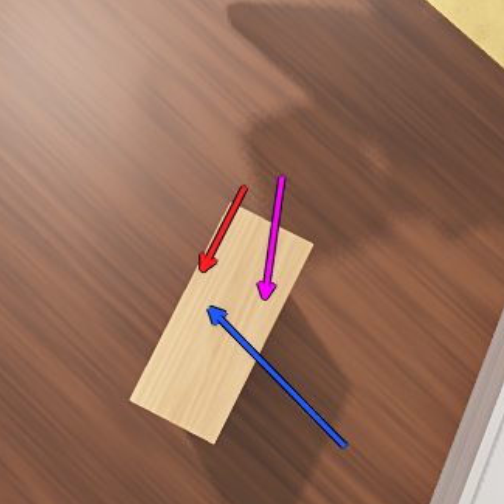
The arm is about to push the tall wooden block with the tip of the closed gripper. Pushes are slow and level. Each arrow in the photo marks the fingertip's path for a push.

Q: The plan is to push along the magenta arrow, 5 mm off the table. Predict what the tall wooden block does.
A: It slides, and turns clockwise by about 20° (seen from above).
